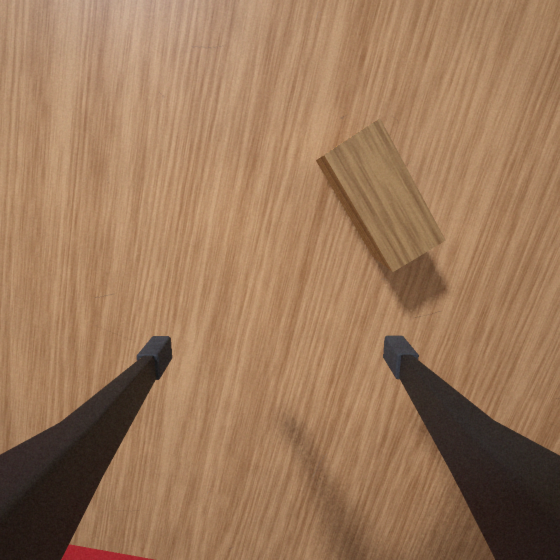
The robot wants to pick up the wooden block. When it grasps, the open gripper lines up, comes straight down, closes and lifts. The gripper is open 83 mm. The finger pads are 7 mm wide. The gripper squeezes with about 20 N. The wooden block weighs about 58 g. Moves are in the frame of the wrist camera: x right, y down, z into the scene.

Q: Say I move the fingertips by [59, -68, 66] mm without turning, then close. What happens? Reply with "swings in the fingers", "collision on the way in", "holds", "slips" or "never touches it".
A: holds

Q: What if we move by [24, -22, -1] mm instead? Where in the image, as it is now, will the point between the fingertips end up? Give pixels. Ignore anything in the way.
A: [339, 291]

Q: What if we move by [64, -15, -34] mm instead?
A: [490, 316]

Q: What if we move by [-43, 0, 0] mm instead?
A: [169, 347]

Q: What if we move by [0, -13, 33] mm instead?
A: [278, 309]

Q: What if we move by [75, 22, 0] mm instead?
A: [468, 402]

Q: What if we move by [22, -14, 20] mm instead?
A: [327, 309]

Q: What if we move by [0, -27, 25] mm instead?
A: [278, 279]

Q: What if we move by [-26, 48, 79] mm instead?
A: [236, 402]
